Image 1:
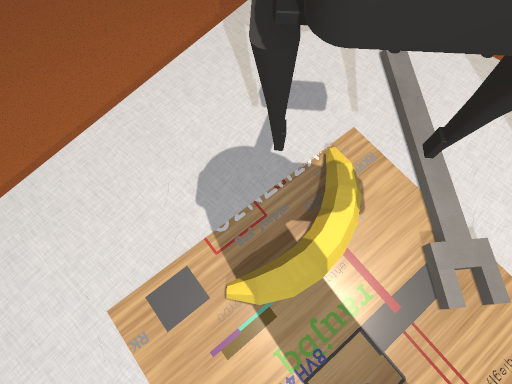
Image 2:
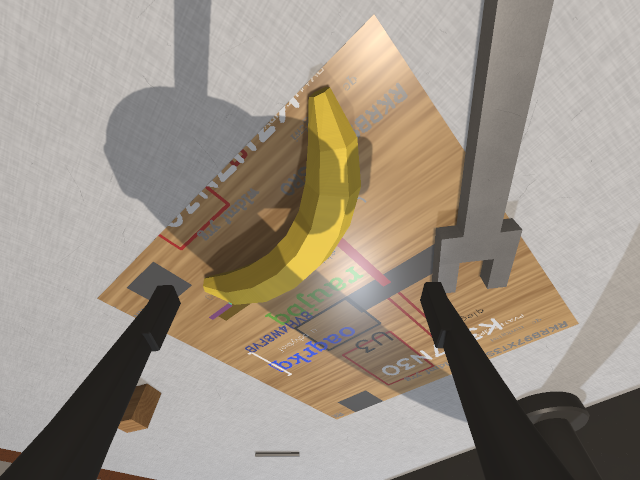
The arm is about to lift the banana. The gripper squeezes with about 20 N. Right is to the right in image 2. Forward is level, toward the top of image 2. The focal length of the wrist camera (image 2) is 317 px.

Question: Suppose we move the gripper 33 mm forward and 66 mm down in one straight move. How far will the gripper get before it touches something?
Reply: All the way

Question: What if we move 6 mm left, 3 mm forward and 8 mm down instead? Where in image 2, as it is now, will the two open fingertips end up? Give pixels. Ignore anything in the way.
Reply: (169, 273) and (404, 270)

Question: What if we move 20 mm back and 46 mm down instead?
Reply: (217, 257) and (393, 254)

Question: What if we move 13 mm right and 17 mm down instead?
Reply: (220, 265) and (441, 262)

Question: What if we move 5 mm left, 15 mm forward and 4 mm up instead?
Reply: (149, 274) and (418, 271)
